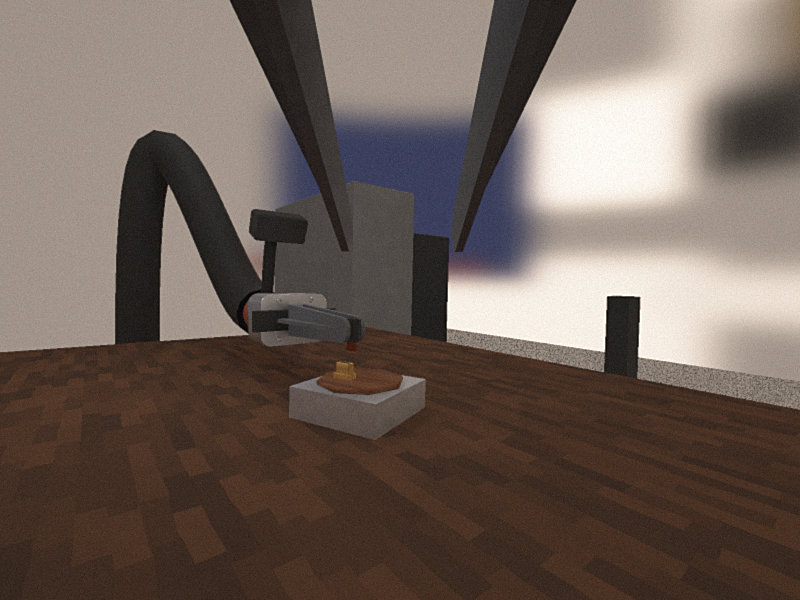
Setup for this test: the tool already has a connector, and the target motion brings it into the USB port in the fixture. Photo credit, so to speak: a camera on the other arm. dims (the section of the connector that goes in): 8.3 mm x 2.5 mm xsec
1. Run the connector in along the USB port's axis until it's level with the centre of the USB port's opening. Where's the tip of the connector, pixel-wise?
(350, 360)

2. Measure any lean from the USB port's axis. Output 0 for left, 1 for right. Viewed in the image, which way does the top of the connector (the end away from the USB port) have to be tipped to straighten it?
0

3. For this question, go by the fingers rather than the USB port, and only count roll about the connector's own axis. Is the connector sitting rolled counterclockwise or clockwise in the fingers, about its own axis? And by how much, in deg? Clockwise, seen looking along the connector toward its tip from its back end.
Unclear from this view: somewhere between 10 deg clockwise and 33 deg counterclockwise. A closer look or another angle would help.

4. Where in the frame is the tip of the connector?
(351, 350)

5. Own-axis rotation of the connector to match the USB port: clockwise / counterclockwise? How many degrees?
Hard to tell from this view: probably between 23 deg clockwise and 20 deg counterclockwise. I'd look again from closer, or from another side.

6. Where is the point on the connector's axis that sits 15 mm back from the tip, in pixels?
(353, 331)

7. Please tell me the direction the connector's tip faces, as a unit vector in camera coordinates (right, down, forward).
[-0.08, 0.99, -0.08]

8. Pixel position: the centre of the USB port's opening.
(345, 362)

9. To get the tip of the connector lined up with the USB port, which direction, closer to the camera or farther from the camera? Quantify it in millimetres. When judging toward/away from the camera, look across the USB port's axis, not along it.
Unclear from this view: probably between 11 mm closer and 4 mm farther. A closer look or another angle would help.

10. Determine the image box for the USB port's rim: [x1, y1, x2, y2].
[340, 361, 350, 363]

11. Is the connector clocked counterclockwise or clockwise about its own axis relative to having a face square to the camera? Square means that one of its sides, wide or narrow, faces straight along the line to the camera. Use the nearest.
Clockwise
